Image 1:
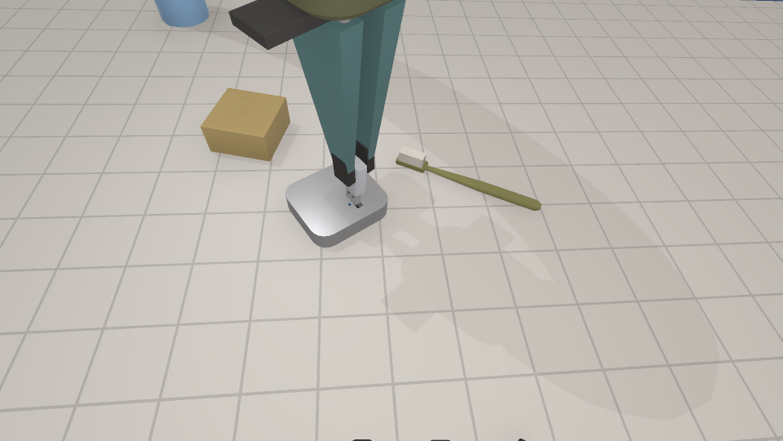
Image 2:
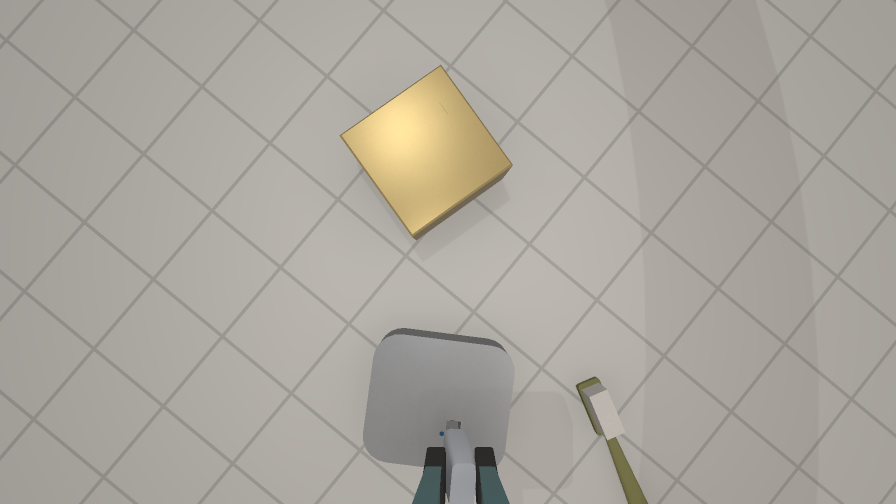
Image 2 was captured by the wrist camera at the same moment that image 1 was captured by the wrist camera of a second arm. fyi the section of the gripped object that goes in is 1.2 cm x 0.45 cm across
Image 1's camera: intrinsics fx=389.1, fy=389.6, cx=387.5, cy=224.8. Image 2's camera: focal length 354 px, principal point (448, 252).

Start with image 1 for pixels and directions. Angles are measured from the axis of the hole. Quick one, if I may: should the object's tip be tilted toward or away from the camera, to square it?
Away

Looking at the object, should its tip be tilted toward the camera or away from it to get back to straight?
away

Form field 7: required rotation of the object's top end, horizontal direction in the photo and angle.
Left, 4.4°

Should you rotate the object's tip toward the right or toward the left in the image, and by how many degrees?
Toward the right, 4.4°

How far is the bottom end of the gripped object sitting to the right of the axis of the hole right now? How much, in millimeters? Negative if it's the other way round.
-2.1

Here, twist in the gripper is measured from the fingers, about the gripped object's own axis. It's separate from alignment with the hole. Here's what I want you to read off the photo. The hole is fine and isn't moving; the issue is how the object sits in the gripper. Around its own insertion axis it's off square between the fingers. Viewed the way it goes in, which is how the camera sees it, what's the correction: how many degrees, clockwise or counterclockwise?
5.8 degrees counterclockwise
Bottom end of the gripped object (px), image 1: (352, 199)
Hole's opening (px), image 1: (355, 201)
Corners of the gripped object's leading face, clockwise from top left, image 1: (345, 195), (350, 192), (360, 202), (355, 205)
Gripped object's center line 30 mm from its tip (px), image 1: (355, 168)
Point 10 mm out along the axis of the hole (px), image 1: (355, 192)
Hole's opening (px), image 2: (453, 435)
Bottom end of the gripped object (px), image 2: (450, 434)
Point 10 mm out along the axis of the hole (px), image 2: (454, 446)
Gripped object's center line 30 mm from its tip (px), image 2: (460, 476)
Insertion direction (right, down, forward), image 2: [-0.02, 0.02, 1.00]
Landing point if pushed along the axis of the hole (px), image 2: (450, 431)
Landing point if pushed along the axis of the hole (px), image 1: (352, 201)
